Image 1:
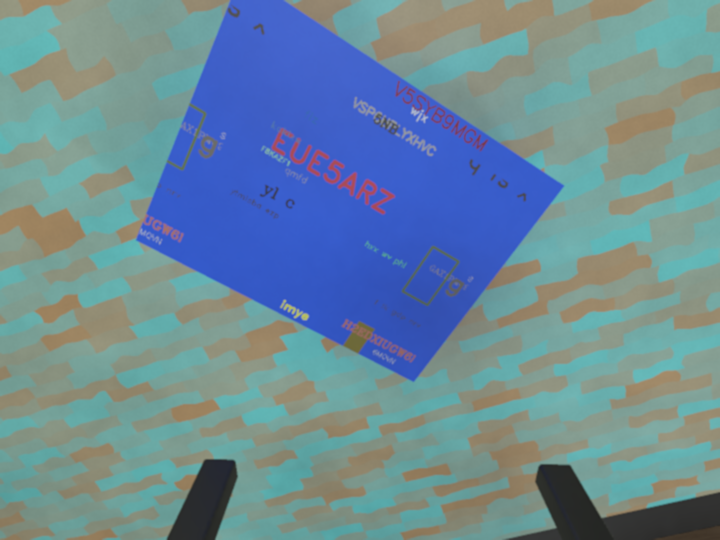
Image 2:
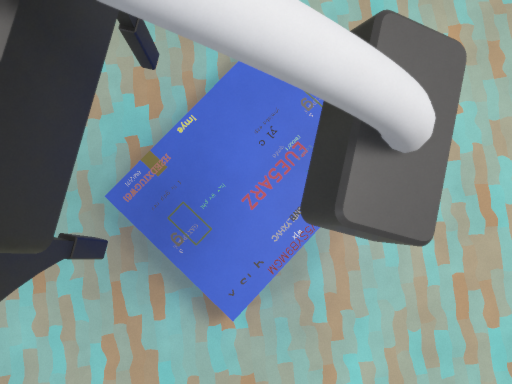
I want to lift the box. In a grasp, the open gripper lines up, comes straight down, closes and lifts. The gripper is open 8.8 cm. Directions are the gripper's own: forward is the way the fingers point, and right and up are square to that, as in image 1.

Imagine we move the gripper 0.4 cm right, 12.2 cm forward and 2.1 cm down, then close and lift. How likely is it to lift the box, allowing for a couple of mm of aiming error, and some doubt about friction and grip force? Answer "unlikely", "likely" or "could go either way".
unlikely

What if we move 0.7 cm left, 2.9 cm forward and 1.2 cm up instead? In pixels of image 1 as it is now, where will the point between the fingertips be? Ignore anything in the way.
(362, 376)

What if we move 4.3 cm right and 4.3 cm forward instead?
(489, 382)

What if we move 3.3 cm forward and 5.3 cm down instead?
(378, 498)

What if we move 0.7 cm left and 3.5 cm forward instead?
(363, 393)
